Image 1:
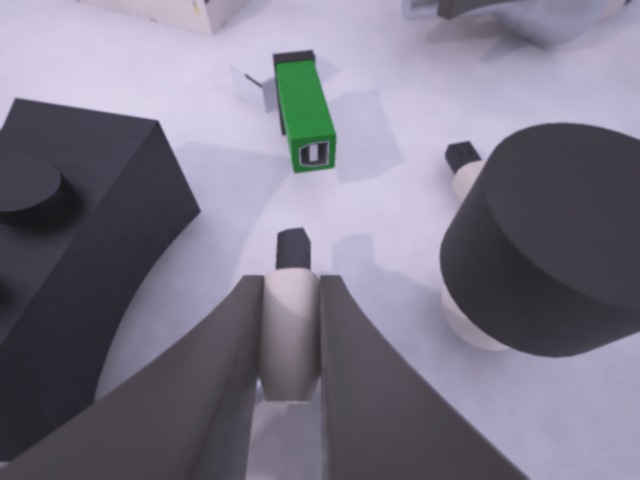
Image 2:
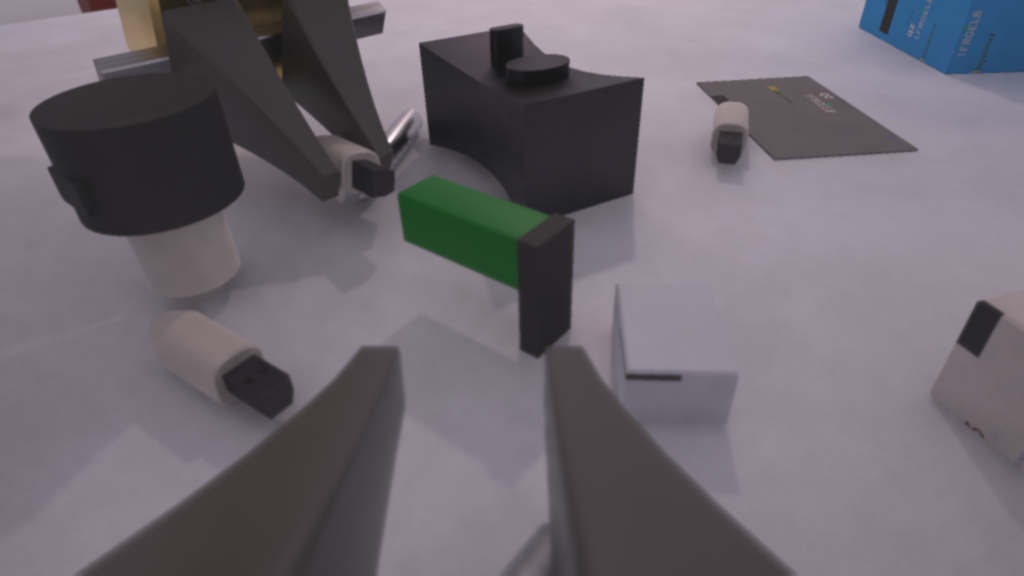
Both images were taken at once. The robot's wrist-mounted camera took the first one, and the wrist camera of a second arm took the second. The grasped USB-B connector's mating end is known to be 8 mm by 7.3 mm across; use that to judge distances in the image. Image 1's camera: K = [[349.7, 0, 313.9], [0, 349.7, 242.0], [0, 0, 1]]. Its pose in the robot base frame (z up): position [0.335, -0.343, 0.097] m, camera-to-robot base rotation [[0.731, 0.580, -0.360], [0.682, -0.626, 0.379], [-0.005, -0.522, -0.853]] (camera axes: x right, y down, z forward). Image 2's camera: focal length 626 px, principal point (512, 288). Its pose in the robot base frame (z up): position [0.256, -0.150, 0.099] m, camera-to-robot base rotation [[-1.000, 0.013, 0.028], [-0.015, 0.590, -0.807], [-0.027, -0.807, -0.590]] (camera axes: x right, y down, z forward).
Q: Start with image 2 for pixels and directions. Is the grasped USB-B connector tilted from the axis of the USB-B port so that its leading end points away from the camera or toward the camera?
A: toward
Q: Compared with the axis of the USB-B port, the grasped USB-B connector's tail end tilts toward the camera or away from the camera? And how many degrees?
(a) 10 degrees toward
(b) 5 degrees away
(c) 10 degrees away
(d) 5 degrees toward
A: c
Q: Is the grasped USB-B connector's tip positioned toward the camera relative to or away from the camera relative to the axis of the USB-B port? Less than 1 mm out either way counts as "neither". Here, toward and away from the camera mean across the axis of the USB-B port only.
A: away
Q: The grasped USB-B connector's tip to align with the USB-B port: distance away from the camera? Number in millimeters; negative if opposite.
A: -10
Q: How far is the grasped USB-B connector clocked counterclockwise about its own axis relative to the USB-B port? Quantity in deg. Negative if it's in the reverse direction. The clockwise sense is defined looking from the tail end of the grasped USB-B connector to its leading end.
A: 14
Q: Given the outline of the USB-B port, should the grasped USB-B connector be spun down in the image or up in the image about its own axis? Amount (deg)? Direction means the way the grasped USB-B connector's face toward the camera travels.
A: 14 degrees down
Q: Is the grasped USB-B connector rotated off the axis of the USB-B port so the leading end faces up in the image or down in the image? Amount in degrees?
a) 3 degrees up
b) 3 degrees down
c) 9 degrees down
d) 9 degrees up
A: b
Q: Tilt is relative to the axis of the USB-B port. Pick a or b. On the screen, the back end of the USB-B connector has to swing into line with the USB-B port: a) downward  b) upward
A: a
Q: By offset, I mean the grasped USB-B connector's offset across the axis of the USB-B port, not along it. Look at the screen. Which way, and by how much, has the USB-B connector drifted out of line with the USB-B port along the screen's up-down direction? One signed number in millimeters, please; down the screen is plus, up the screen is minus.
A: -3 mm
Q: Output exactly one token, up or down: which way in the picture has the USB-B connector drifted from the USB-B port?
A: up
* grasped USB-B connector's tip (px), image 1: (293, 235)
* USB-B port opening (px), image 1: (314, 154)
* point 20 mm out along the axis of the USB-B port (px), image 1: (327, 208)
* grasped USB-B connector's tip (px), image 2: (384, 183)
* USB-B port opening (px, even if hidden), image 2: (419, 208)
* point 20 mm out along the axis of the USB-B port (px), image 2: (365, 187)
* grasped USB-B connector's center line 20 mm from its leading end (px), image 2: (348, 165)
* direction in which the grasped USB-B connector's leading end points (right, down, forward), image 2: [0.67, 0.37, -0.65]
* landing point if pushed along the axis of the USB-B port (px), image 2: (447, 207)
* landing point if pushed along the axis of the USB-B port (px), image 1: (282, 168)
